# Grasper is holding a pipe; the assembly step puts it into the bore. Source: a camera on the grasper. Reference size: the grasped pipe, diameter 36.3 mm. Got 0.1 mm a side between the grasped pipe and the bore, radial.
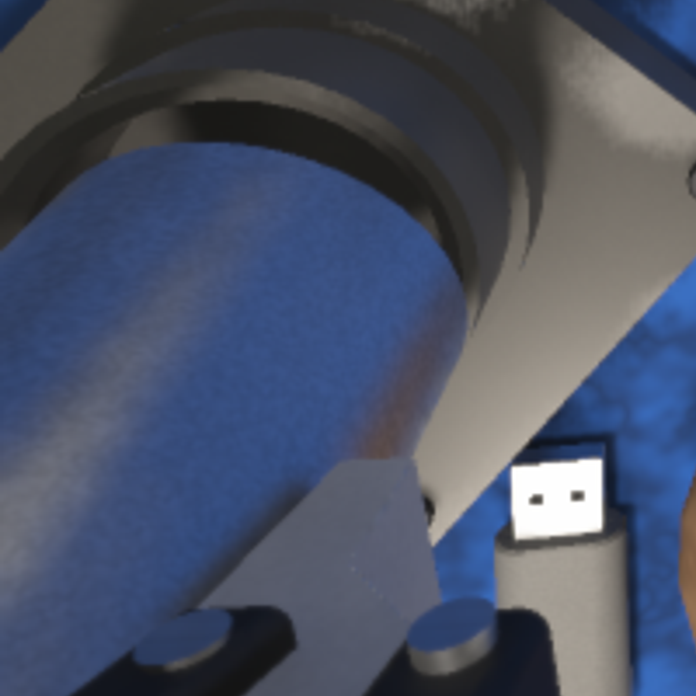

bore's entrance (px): (234,283)
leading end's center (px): (261,297)
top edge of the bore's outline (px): (200,106)
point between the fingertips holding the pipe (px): (108,550)
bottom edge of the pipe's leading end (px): (320,429)
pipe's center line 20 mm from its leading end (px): (141,470)
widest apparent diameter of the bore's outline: 432 px
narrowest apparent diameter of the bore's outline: 343 px
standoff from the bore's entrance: 6.4 mm
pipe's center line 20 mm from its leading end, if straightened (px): (168,404)
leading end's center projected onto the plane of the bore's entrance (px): (284,270)

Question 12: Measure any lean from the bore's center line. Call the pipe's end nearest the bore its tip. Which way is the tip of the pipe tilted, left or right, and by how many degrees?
Right, 10 degrees

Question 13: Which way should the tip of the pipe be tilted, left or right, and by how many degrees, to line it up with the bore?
Left, 10 degrees

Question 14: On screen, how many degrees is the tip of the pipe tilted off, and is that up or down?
17°, up

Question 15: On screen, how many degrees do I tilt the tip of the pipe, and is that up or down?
17°, down
